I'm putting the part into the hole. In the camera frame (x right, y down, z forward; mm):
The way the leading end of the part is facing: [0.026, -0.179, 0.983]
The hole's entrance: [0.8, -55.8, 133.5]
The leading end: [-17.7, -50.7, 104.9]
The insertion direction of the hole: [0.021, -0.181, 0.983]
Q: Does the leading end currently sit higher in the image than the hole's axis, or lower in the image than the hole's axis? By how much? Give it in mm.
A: 0.2 mm higher

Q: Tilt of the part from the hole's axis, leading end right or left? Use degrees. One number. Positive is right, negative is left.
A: 0

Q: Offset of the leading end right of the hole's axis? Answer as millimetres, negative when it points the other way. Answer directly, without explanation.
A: -17.9
